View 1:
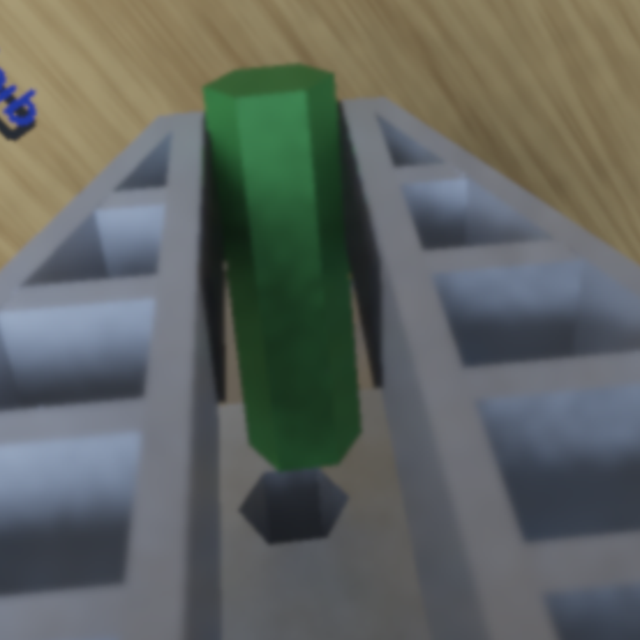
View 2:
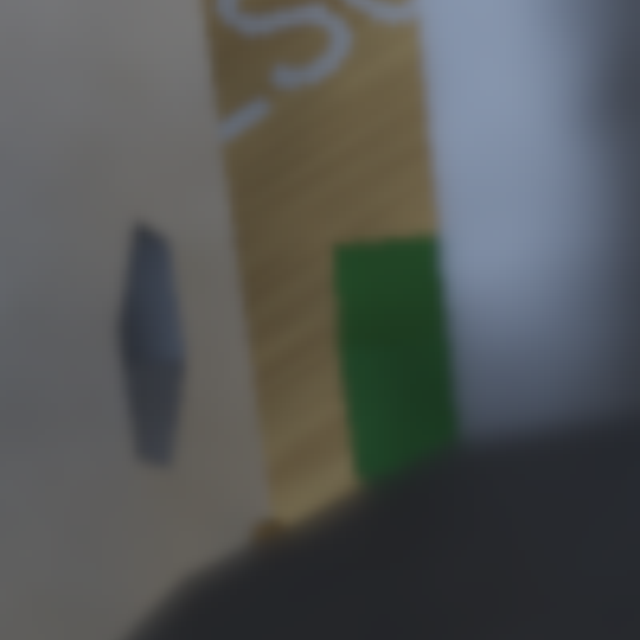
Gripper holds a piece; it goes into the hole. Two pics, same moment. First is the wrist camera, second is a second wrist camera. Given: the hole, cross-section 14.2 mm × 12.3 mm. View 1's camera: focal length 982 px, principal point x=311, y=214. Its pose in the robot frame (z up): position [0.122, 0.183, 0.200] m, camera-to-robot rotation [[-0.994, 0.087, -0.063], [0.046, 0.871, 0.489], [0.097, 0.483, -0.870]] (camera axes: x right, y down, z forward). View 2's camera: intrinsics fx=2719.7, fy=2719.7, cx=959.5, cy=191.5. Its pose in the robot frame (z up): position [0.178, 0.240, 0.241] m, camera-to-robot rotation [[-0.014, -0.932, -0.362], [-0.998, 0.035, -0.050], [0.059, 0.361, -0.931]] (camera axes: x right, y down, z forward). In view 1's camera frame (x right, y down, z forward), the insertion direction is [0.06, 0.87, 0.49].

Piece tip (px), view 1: x=305, y=438
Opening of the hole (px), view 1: x=293, y=503
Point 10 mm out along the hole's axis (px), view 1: x=288, y=443
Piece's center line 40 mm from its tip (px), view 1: x=272, y=122
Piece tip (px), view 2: x=348, y=367
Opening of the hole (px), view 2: x=153, y=346
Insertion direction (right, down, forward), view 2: [-1.00, 0.05, -0.04]
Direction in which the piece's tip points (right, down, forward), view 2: [-0.98, 0.10, -0.16]
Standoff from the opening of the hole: 10 mm
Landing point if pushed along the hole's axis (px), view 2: x=163, y=376
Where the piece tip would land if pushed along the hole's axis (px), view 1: x=310, y=496

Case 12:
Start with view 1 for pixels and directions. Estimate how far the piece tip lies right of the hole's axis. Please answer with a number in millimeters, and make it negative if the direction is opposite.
2

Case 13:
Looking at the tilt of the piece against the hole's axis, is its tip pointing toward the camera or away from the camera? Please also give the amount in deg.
Toward, 7°

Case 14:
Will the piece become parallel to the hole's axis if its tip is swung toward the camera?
No

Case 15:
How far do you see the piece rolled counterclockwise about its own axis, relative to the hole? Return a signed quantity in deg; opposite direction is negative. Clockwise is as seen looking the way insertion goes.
-1

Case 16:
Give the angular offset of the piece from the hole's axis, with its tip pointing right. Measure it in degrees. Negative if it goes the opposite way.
1

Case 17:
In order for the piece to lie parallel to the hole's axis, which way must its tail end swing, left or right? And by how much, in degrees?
Right, 1°

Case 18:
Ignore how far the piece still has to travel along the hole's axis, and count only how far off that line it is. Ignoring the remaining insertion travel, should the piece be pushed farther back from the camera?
No.

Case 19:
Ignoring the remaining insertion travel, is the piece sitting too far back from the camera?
Yes.
